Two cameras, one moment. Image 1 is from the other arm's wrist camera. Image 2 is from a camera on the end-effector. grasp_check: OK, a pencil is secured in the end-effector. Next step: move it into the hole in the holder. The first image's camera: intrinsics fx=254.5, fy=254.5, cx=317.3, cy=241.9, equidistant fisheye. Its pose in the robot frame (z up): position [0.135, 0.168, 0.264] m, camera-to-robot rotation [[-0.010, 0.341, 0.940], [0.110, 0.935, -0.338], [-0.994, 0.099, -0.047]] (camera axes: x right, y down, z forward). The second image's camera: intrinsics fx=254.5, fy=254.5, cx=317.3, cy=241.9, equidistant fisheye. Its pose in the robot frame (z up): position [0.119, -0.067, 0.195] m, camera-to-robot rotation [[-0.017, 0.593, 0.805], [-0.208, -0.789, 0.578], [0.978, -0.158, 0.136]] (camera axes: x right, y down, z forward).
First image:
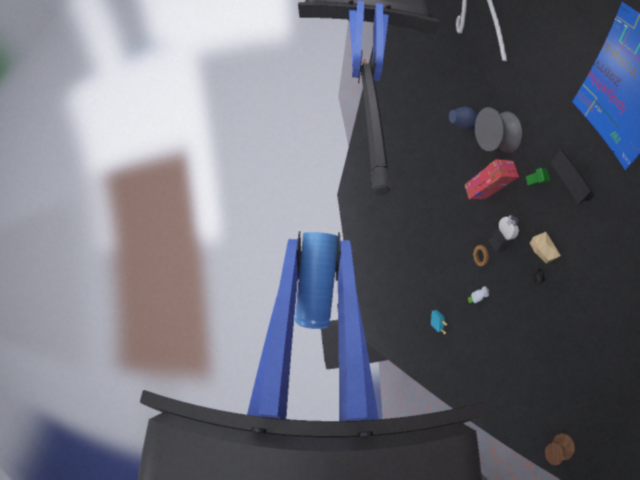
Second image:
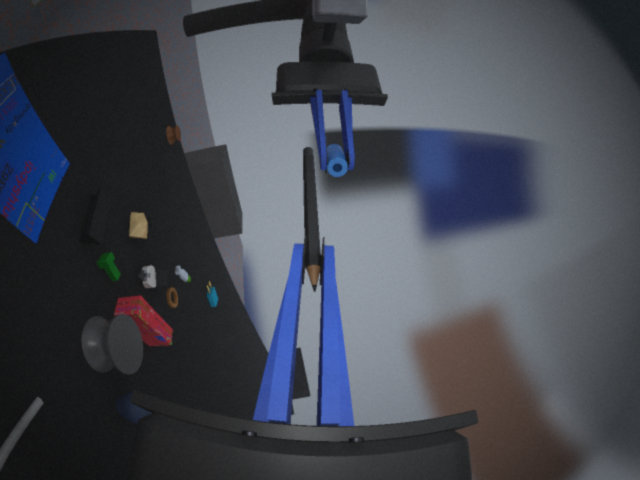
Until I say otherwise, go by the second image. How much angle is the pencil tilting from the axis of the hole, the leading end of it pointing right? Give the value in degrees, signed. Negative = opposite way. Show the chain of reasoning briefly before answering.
Leading end at [308, 150]
50 mm back along its center line: [309, 190]
If it were straight, that would be at [306, 173]
The difference has a component of 1.5 px right
At about 1.5 px/mm, that's 1.5 / 1.5 = 1.0 mm
Its back end leans asin(1.0 / 50) = 1° that way, so its leading end points left
=> -1
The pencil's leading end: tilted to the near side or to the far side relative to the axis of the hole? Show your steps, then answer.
If it were straight, the pencil would be seen about 18° from end-on
It's seen about 33° from end-on
Its back end leans 33 - 18 = 15° to the far side, so its leading end points to the near side
=> Near side
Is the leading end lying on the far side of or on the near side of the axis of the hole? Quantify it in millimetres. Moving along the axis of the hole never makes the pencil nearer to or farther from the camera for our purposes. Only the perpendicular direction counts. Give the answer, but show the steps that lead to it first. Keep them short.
The second image: leading end at [308, 150], hole at [337, 167]
The first image: leading end at [381, 191], hole at [320, 234]
Let g be the gap along the axis, d the offset away from the second image's camera, and s the offset to the right in the second image
s ≈ -24.4 mm
In the second image it looks -19.3 mm out along the axis: 0.37 g + 0.92 d + 0.13 s = -19.3
In the first image it looks 22.9 mm out along the axis: 0.99 g - 0.11 d + 0.01 s = 22.9
Solving: g = 20.5 mm, d = -25.8 mm
=> Near side, 25.8 mm
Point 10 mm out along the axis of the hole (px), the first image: [322, 216]
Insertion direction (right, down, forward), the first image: [-0.10, 0.99, -0.08]
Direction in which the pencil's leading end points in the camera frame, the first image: [-0.05, 0.94, -0.34]
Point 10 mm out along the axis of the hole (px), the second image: [338, 171]
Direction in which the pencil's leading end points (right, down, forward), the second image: [-0.05, -0.81, 0.59]
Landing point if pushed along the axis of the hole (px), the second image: [308, 143]
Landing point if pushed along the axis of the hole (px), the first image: [379, 234]
